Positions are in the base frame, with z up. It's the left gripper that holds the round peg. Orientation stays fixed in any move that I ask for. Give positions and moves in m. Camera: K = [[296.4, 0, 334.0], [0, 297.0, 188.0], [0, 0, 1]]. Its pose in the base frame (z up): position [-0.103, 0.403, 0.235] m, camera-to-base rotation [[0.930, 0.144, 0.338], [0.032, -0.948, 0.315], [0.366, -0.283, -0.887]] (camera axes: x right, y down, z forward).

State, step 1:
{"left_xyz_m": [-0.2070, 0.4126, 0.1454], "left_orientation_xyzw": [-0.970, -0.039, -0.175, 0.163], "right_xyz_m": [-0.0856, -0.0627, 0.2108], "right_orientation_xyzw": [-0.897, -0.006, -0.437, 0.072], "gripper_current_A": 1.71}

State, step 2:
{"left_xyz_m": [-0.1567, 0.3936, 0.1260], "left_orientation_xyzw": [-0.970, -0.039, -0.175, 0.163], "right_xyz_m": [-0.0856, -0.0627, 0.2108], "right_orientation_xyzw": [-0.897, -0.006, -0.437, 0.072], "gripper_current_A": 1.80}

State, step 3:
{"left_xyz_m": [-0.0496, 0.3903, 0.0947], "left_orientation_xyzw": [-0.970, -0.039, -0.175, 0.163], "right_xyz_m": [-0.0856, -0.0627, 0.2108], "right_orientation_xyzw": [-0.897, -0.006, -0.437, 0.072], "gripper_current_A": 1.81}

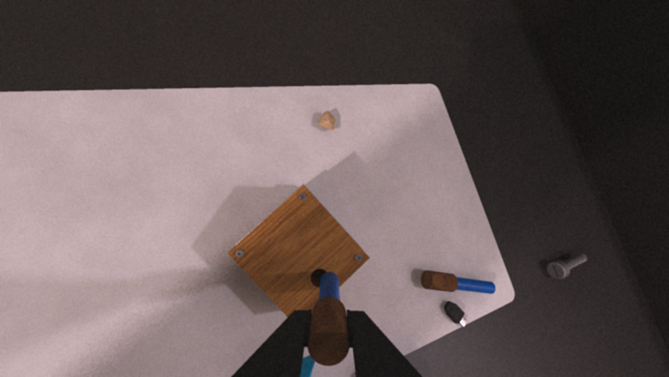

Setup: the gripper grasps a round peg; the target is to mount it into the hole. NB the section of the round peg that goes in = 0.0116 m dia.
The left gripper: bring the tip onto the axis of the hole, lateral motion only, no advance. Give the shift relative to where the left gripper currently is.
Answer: [-0.0061, 0.0007, -0.0014]
